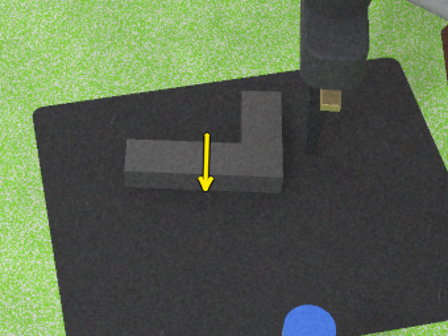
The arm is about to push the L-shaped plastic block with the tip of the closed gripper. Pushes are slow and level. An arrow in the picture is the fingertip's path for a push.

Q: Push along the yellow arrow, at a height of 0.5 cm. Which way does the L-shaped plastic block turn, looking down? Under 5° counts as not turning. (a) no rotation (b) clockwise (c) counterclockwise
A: c
